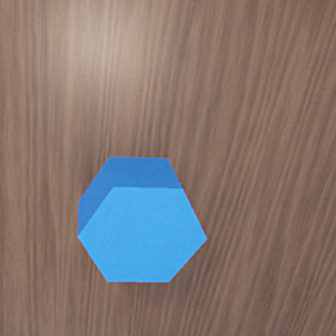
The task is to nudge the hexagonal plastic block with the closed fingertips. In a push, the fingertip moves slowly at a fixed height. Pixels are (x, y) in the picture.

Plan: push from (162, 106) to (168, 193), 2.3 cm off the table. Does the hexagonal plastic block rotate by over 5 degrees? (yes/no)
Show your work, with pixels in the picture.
In the picture, it goes mostly down.
The center of mass is at (138, 218).
The push's line passes right of the center of mass.
Pushing down, right of the center of mass, turns it clockwise.
Answer: yes
